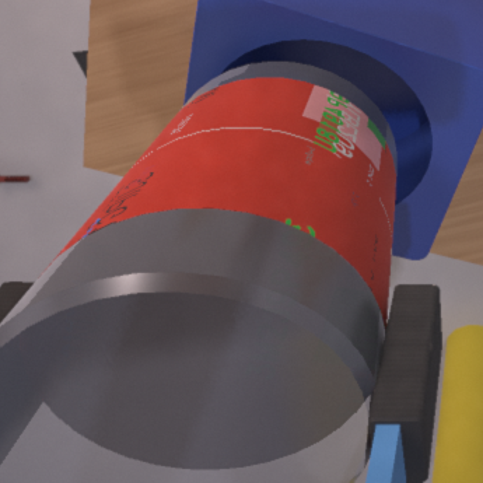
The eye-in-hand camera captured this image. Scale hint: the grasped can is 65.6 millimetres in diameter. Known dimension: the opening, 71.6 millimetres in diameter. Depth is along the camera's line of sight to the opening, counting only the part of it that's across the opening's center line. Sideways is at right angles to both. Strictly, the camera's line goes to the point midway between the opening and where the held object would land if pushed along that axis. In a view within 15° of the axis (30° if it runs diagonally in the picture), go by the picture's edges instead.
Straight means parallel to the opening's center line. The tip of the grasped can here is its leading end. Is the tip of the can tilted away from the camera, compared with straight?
Yes

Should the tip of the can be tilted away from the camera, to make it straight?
No

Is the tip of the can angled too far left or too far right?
Too far left

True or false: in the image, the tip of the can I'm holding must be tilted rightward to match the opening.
True

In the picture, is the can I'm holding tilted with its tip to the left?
Yes

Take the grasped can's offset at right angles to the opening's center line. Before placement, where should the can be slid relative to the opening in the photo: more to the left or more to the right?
It should be slid more to the right.
